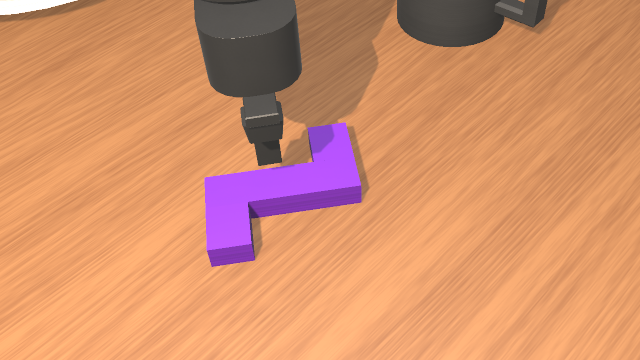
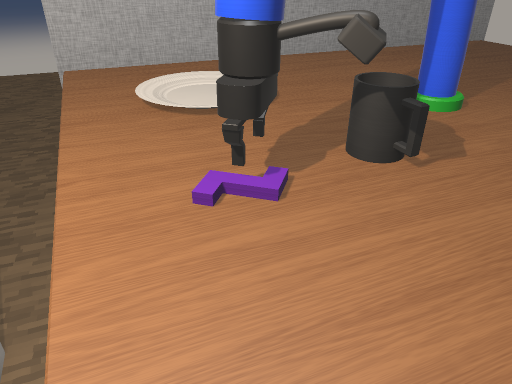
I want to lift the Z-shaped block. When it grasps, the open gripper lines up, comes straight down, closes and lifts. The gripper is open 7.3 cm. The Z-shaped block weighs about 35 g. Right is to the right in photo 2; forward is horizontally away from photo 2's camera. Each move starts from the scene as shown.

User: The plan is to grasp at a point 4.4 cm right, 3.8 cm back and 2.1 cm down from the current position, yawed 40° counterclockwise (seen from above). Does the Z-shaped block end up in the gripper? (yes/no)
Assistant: no

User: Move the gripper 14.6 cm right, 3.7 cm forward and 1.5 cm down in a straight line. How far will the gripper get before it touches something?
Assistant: About 9.6 cm

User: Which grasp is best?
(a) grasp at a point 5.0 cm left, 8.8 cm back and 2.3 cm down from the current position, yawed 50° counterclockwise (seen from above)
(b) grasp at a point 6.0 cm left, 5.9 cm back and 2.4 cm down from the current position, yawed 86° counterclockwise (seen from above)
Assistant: (b)

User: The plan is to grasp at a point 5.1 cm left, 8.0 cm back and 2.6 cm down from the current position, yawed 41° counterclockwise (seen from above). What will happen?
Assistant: It slips out as the fingers close.

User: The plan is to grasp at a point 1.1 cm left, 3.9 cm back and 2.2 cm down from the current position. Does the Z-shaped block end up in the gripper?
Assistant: Yes

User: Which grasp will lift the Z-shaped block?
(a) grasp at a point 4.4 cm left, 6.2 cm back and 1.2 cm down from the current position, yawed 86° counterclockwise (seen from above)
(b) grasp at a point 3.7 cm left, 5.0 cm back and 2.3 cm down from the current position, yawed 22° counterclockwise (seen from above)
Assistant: (b)
